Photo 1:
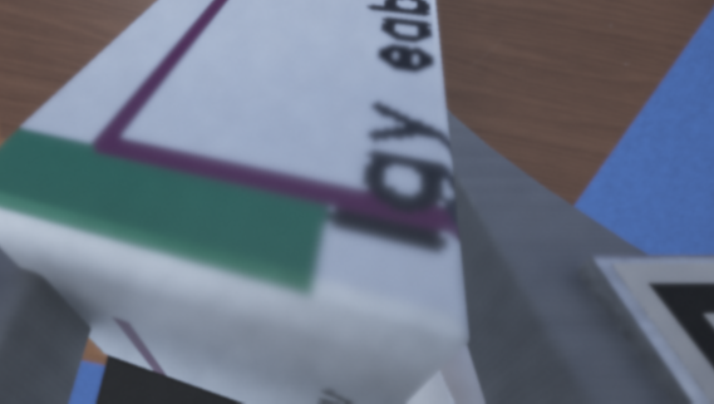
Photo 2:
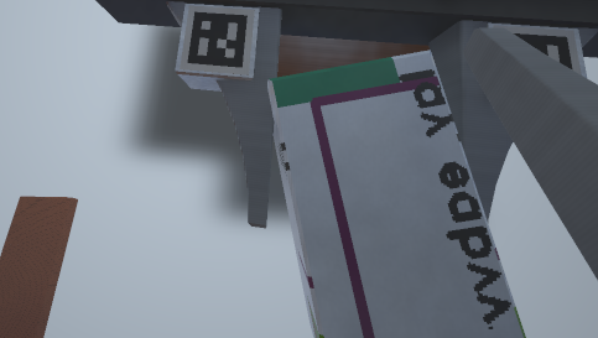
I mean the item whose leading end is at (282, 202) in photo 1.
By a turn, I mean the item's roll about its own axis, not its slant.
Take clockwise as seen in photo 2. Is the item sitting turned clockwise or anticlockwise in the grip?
anticlockwise
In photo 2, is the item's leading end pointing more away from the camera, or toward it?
toward
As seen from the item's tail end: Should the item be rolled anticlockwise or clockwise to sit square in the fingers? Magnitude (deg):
anticlockwise, 15.4°
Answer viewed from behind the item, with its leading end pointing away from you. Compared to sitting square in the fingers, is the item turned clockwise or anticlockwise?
clockwise
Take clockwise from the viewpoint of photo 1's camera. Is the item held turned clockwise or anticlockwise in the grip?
clockwise
